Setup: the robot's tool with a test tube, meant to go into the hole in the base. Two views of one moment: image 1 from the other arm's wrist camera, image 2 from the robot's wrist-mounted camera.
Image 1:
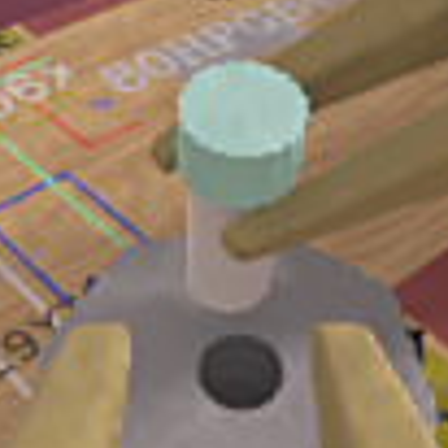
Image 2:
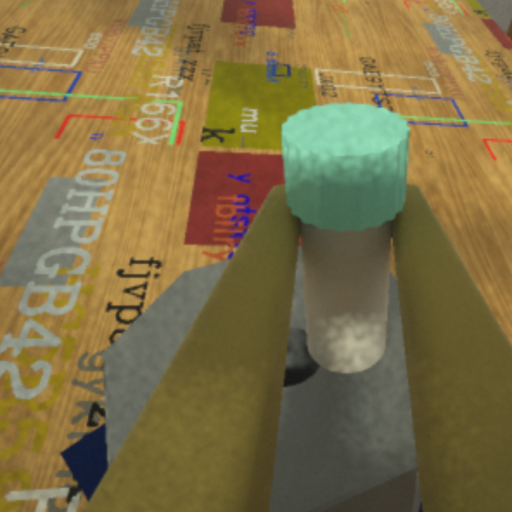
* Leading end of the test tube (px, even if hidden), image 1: (228, 278)
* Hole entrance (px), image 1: (240, 371)
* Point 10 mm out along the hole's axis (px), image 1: (243, 349)
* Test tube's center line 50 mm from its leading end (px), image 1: (241, 126)
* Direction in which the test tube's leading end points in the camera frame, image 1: [-0.04, 0.49, 0.87]
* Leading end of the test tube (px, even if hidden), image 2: (346, 343)
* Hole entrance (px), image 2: (285, 355)
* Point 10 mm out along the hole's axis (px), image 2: (283, 327)
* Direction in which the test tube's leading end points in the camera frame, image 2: [0.00, 0.86, 0.52]
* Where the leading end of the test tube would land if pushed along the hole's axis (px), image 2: (346, 377)
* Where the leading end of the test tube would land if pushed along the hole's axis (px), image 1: (226, 306)
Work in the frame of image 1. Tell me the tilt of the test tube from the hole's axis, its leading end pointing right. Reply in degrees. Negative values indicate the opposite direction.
0
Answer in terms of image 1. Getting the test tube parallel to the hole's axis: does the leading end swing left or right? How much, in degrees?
0 degrees
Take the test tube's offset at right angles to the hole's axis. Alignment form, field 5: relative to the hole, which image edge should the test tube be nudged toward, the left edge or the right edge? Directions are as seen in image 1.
Right edge
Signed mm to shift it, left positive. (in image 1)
-4.7 mm
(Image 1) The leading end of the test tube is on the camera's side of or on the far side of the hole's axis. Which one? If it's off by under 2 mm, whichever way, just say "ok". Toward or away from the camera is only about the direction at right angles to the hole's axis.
Far side
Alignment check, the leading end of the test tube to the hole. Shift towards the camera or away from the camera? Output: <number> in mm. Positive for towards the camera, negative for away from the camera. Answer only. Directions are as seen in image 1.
16.4
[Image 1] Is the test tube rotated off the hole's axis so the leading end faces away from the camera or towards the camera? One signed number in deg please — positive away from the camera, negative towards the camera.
0
